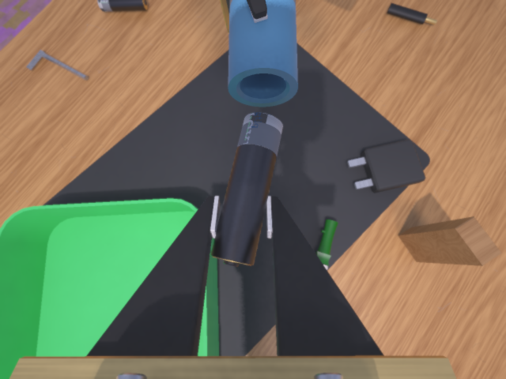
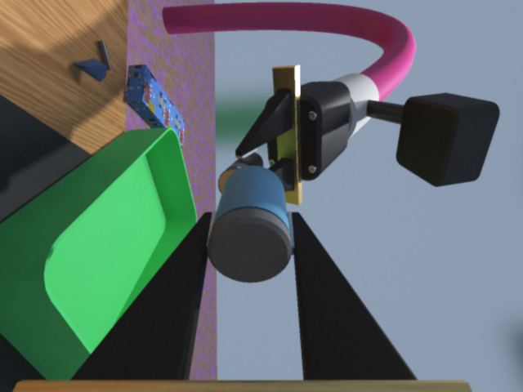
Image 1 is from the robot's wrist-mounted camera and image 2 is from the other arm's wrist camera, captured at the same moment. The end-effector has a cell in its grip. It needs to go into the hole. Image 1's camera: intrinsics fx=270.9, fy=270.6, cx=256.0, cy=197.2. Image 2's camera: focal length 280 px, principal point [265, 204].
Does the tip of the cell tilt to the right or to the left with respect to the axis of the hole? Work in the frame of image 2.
left

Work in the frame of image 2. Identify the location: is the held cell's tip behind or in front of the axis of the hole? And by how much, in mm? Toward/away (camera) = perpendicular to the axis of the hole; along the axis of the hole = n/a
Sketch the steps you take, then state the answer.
Image 2: tip at [234, 185], hole at [253, 194]
Image 1: tip at [263, 122], hole at [262, 89]
Let g be the gap along the axis, d the offset away from image 2's camera, and s the offset to the right in image 2
s ≈ -7.9 mm
In image 2 it looks 3.1 mm out along the axis: 0.47 g - 0.88 d - 0.07 s = 3.1
In image 1 it looks 11.2 mm out along the axis: 0.86 g + 0.11 d - 0.5 s = 11.2
Solving: g = 8.2 mm, d = 1.5 mm
Answer: behind, 1.5 mm

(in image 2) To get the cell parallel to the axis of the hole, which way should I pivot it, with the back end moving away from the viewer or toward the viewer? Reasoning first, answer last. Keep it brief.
Tip at [234, 185]
50 mm back along its center line: [251, 163]
If it were straight, that would be at [243, 146]
The difference has a component of 15.7 px away from the viewer
At about 1.66 px/mm, that's 15.7 / 1.66 = 9.5 mm
Its back end leans asin(9.5 / 50) = 11° that way, so its tip points toward the viewer
Answer: toward

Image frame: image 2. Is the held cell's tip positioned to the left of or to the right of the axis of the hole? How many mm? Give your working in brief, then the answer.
Tip at [234, 185], hole at [253, 194]
Gap along the axis ≈ 8.2 mm
Pushed straight in, it lands at [232, 194]
Its miss has a component of 20.7 px to the left
Scale that way ≈ 2.61 px/mm
Offset = 20.7 / 2.61 = 7.9 mm
Answer: left, 7.9 mm
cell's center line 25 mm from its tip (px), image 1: [248, 187]
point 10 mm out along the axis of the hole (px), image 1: [263, 117]
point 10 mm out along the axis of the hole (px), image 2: [254, 182]
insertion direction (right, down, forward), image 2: [0.00, 0.50, -0.87]
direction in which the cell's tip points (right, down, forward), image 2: [-0.09, 0.31, -0.95]
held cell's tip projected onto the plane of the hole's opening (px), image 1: [263, 102]
